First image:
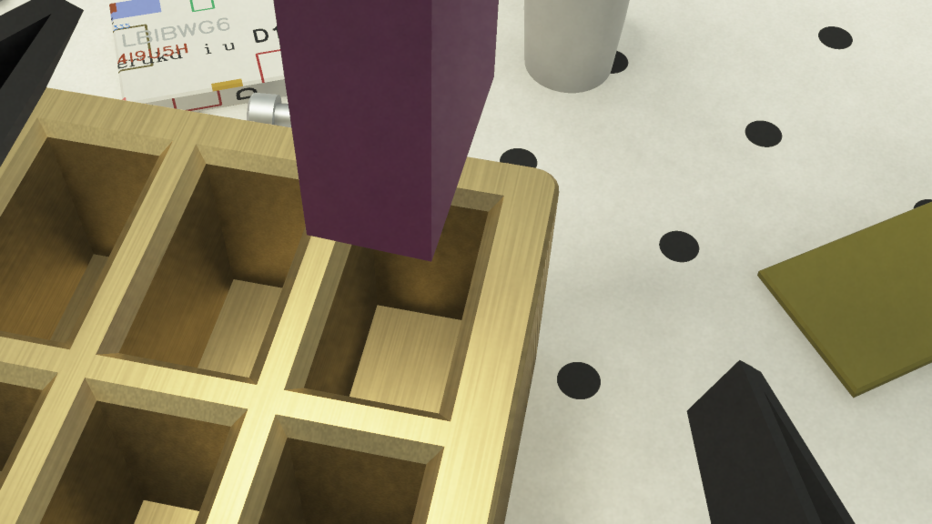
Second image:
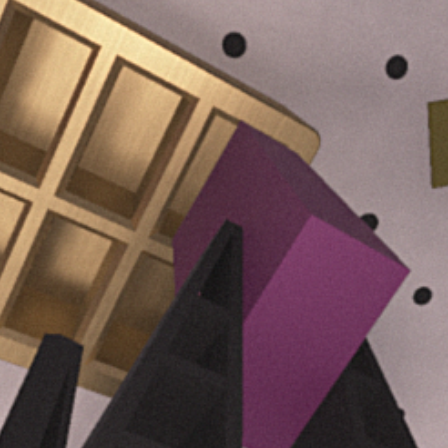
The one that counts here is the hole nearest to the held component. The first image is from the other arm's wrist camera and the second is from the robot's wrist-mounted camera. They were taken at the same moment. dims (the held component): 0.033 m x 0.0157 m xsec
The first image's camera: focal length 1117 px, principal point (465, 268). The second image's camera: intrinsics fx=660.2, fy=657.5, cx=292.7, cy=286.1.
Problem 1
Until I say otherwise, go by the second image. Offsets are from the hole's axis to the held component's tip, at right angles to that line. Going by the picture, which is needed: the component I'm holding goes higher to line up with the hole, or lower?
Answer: lower
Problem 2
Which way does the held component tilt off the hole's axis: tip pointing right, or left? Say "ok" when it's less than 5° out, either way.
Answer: ok
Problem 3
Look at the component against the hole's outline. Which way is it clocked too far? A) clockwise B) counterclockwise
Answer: A
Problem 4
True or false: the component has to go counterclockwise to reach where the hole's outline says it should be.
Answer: True.
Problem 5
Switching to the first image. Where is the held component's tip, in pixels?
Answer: (406, 151)
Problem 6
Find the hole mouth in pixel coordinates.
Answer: (401, 286)
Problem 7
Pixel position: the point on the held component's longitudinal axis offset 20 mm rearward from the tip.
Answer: (402, 32)
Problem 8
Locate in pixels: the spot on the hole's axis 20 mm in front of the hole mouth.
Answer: (398, 194)
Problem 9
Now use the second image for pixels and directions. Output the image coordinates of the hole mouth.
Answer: (217, 192)
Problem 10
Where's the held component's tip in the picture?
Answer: (234, 196)
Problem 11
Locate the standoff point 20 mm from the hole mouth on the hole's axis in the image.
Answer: (224, 212)
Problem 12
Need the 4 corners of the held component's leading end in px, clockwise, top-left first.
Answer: (240, 119), (297, 153), (228, 268), (172, 239)
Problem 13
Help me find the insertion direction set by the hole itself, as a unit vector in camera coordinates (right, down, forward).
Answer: [-0.18, -0.38, 0.91]
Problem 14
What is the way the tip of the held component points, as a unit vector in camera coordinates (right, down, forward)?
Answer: [-0.18, -0.38, 0.91]
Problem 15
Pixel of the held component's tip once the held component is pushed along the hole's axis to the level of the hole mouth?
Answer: (226, 175)
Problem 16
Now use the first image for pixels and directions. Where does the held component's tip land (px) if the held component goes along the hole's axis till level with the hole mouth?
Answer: (408, 258)
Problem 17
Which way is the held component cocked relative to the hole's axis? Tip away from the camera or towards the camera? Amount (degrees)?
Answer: 0.0°
